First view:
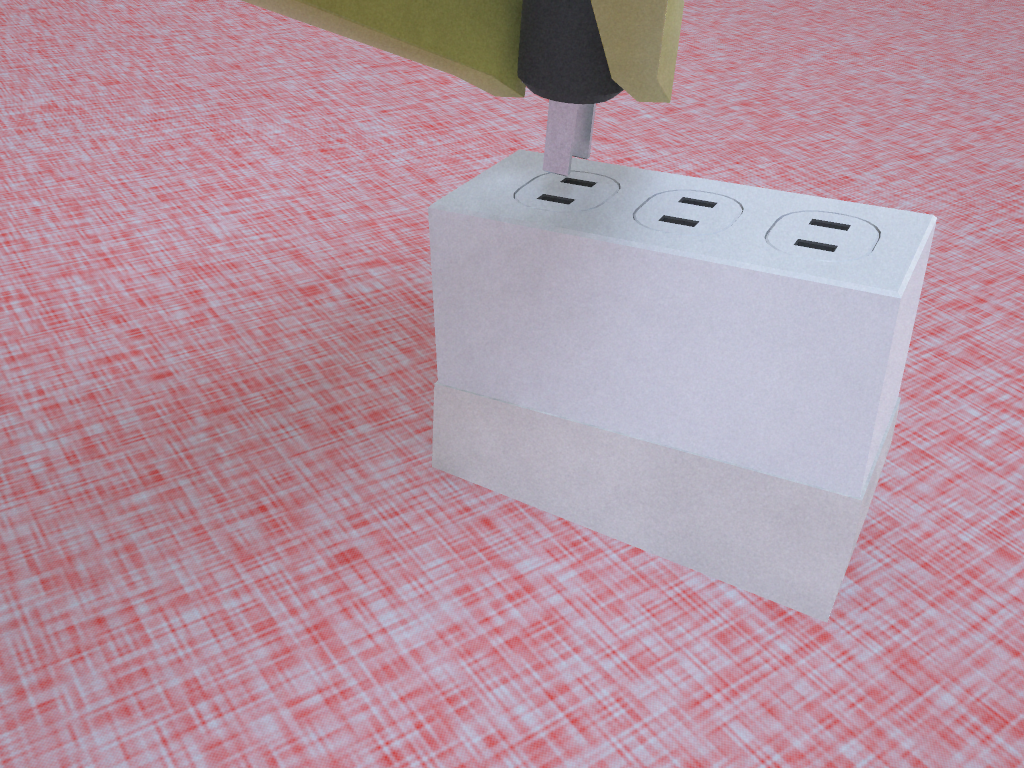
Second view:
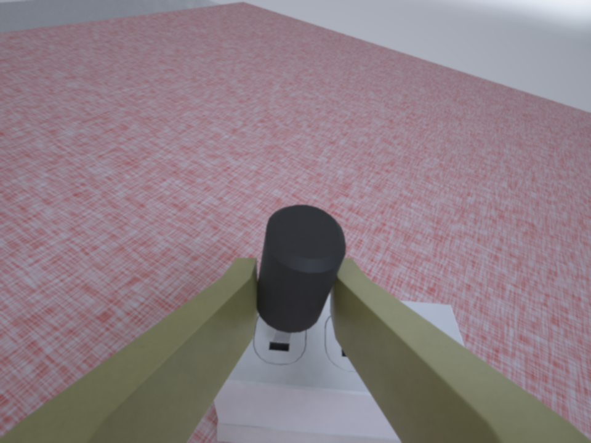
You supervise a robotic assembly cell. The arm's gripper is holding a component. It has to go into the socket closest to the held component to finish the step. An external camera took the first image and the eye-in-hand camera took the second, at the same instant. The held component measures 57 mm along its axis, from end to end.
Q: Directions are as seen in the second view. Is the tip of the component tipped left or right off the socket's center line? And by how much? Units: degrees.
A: Left, 5 degrees
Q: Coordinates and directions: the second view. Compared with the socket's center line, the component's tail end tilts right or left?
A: Right
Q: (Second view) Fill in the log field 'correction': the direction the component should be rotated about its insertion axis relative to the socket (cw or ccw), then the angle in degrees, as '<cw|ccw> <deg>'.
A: cw 3
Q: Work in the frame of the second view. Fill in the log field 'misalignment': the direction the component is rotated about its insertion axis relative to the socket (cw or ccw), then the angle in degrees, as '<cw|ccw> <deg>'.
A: ccw 3
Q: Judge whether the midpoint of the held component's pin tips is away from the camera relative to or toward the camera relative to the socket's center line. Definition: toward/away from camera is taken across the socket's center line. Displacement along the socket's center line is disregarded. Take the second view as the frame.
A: Toward
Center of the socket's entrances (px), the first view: [567, 190]
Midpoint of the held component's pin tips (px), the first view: [566, 164]
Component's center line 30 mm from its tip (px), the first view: [580, 35]
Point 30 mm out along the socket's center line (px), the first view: [569, 63]
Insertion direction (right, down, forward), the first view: [0.01, 0.86, 0.52]
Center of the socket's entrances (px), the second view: [280, 332]
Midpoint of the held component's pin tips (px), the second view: [281, 326]
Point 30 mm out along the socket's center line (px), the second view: [284, 291]
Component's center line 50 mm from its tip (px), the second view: [303, 245]
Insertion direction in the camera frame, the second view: [-0.07, 0.74, 0.67]
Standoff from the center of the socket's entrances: 6.7 mm
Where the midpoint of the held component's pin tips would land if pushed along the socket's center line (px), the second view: [280, 334]
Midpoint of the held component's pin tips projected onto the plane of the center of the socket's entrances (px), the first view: [566, 191]
